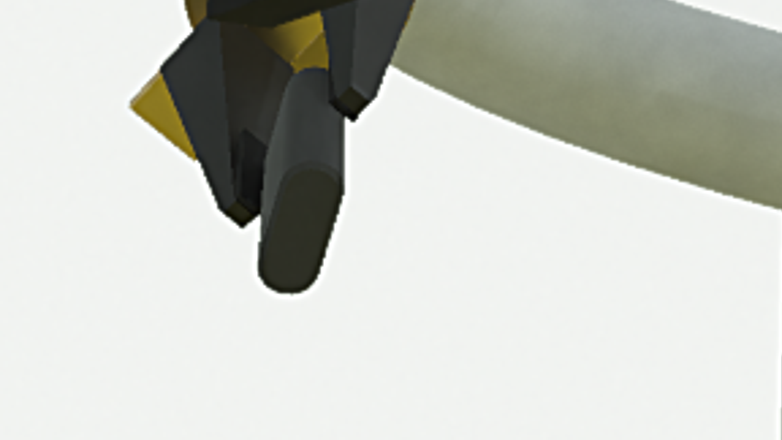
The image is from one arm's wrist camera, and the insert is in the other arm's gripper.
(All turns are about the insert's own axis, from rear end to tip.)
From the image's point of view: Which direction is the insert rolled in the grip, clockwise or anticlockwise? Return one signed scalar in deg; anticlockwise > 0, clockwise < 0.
28
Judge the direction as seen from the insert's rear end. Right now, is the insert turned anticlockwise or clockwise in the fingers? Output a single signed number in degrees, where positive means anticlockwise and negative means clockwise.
-28
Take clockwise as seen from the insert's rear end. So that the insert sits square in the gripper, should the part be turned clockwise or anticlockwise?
anticlockwise
